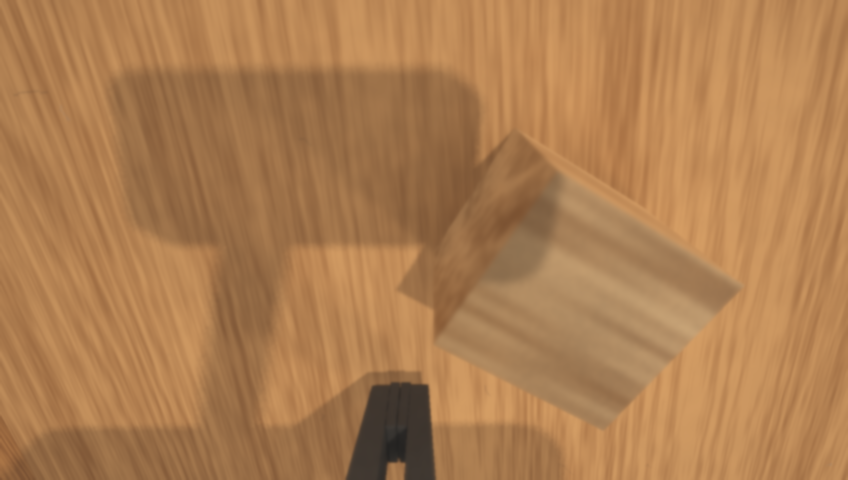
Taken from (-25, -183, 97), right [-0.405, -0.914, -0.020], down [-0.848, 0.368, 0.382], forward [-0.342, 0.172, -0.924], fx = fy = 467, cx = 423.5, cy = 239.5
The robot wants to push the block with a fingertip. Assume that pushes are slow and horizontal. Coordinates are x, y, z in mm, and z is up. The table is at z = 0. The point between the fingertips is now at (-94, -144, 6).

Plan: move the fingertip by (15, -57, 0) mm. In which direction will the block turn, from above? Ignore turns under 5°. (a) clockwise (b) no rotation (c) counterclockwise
c

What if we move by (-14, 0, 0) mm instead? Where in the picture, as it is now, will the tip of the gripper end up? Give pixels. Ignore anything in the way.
(424, 437)

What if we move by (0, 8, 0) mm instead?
(373, 407)
